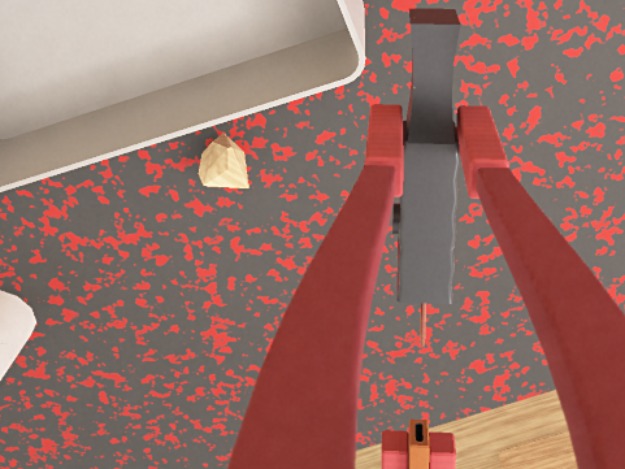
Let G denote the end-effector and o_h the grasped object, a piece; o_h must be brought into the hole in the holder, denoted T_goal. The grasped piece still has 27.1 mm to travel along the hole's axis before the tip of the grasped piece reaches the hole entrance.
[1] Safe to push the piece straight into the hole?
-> Yes. It's lined up and straight, so guide it straight in.
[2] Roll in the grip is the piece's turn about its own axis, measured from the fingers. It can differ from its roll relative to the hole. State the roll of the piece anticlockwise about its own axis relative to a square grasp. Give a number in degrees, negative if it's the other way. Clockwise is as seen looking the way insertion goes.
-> 0.0
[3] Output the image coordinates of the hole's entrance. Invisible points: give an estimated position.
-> [419, 432]
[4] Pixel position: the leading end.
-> [422, 339]
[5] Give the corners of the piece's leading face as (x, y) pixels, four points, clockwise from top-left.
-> [419, 331], [424, 331], [425, 346], [420, 346]
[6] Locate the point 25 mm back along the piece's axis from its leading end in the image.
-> [425, 243]
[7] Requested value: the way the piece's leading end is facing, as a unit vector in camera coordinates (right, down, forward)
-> [0.00, 0.94, 0.34]
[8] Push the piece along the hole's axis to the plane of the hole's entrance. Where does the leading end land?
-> [419, 432]
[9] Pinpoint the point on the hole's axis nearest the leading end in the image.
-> [422, 339]
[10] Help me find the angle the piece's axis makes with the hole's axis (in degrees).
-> 0.0 degrees
